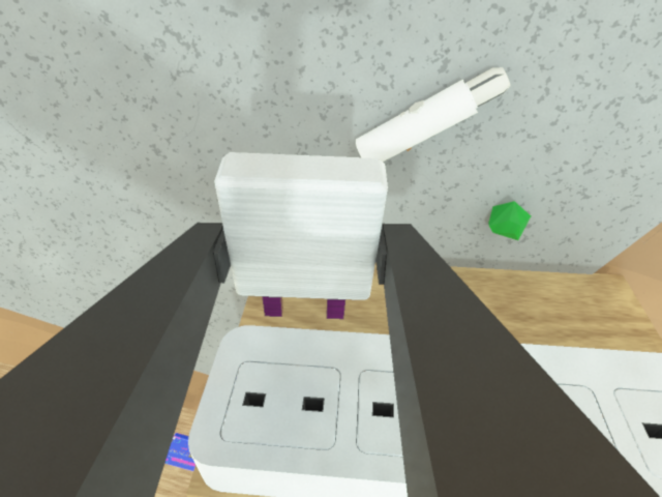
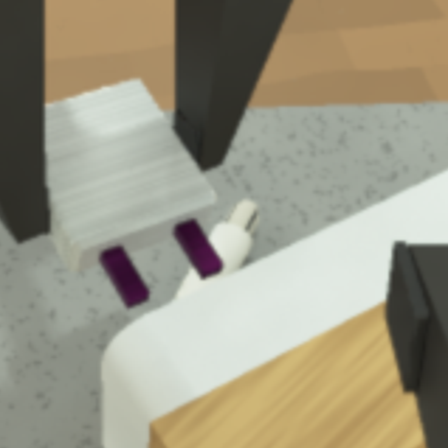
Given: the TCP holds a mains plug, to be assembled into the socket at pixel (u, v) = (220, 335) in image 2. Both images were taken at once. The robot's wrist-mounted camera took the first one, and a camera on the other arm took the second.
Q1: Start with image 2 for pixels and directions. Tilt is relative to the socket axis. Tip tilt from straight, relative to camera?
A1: 3° away from the camera.
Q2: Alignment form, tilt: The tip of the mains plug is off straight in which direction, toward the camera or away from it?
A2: The tip is off straight by 3° away from the camera.
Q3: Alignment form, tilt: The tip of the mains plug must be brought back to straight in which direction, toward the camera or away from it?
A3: The tip must be brought back 3° toward the camera.
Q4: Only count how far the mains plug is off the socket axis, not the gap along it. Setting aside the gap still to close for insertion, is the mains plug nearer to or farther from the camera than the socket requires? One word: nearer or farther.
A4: farther
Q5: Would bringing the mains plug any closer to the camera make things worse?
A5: No
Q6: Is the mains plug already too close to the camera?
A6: No
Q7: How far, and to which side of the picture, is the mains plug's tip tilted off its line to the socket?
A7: 4° to the left
